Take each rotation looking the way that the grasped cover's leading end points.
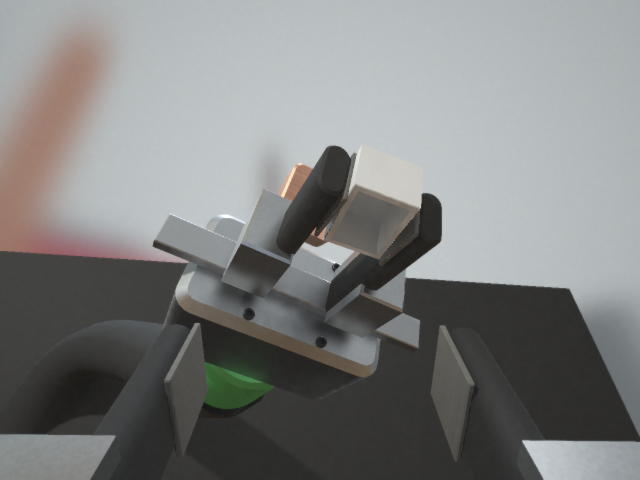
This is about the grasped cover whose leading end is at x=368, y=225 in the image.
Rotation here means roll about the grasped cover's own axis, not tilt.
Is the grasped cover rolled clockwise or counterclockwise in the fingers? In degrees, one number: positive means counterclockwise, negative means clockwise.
-8
